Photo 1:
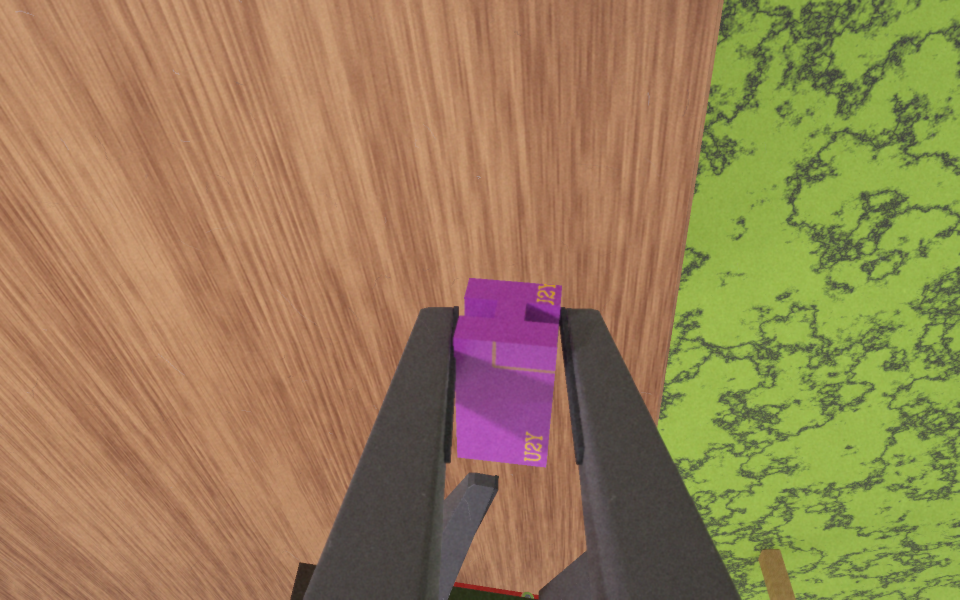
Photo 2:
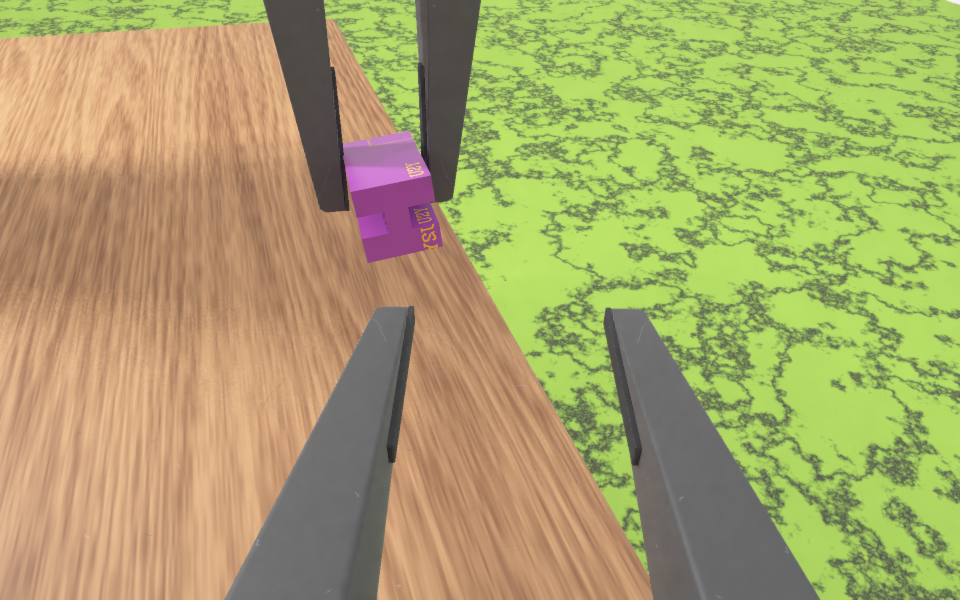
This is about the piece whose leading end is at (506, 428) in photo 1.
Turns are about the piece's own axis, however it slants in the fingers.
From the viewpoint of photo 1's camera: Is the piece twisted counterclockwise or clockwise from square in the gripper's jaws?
Clockwise
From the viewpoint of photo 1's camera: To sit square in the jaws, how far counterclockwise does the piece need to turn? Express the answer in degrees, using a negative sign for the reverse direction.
+7
